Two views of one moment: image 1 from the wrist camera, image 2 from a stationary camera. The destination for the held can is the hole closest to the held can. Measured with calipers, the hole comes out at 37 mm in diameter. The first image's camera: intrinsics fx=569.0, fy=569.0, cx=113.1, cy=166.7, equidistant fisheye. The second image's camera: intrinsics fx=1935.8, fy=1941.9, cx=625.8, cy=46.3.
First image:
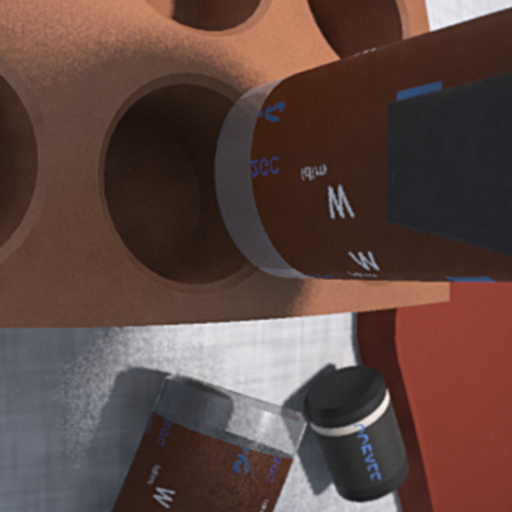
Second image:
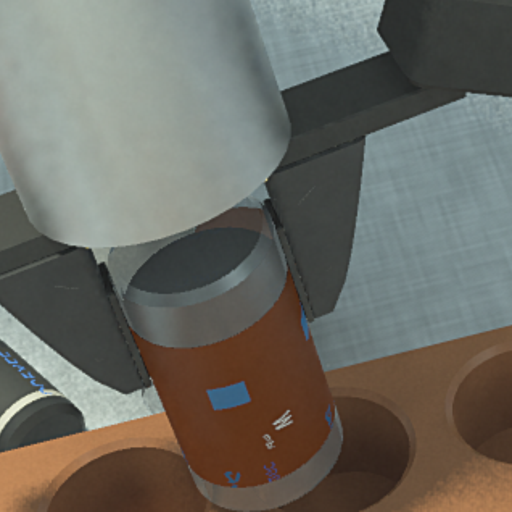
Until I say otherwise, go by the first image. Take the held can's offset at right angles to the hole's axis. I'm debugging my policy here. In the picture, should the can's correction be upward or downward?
Upward
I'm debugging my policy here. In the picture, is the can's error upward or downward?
Downward
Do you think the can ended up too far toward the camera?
No
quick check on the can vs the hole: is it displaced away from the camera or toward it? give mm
away from the camera, 14 mm
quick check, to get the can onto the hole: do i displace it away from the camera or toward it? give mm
toward the camera, 14 mm
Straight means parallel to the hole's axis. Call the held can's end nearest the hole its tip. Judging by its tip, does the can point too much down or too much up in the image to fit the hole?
up
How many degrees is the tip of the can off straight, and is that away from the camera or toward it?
5.3°, toward the camera
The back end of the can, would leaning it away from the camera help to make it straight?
No
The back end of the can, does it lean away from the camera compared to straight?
Yes
